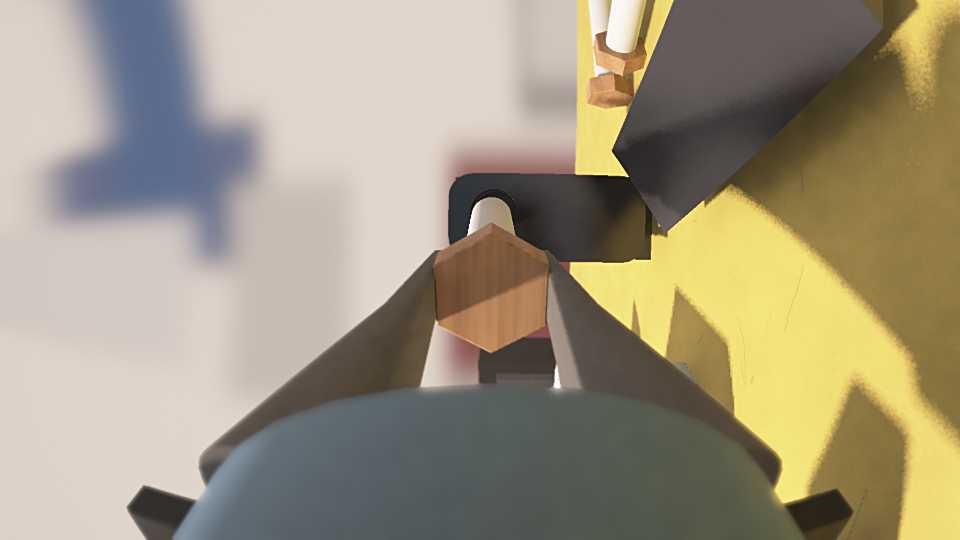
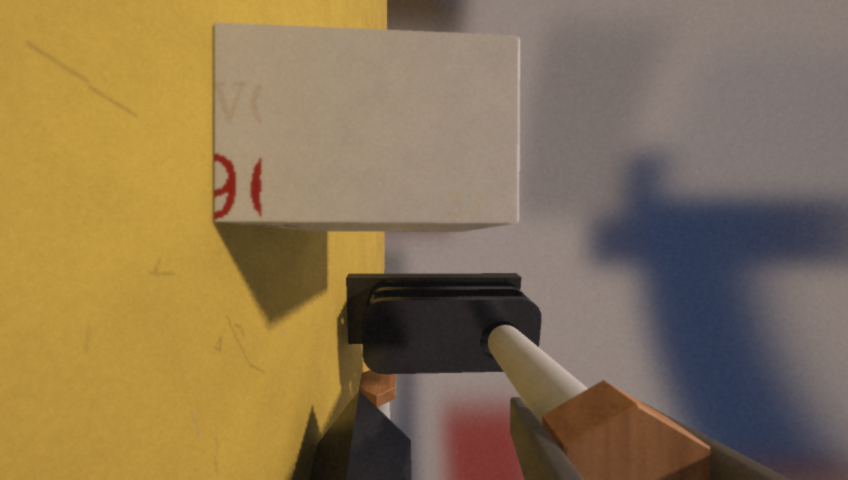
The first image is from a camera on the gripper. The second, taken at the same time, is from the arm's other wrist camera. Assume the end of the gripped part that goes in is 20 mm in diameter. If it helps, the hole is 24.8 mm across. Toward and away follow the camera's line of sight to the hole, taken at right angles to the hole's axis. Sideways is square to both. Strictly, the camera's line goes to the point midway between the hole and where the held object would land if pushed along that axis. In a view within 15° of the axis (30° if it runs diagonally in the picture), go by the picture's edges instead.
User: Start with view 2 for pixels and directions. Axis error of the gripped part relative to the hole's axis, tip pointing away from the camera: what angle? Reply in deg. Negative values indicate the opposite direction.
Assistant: 12
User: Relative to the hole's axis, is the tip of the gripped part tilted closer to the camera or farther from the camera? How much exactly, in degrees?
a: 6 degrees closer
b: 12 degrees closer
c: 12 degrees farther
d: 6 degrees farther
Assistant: c
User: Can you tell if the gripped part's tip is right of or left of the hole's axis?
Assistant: Right
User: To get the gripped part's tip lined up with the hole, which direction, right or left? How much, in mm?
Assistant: Left, 2 mm
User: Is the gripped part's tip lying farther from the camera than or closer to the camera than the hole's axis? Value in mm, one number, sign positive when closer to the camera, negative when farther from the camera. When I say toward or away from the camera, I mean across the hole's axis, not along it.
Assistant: 1
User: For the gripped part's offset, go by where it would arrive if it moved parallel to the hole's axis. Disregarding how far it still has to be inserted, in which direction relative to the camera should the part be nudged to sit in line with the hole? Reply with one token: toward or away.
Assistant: away
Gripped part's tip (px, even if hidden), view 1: (491, 215)
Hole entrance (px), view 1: (493, 212)
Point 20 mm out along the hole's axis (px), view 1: (490, 211)
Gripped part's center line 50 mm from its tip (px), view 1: (491, 242)
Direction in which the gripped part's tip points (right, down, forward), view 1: [0.02, -0.33, 0.94]
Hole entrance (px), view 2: (500, 340)
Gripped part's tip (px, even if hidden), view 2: (504, 341)
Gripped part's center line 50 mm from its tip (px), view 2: (538, 378)
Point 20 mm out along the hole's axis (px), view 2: (512, 360)
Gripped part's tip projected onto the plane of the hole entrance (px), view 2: (501, 337)
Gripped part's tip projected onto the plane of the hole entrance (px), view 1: (491, 215)
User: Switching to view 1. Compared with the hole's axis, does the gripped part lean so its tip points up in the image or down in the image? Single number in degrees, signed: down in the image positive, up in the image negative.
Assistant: -12
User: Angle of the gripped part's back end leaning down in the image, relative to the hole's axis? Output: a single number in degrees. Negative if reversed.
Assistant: 12
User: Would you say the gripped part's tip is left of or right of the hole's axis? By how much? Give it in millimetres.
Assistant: Left, 1 mm
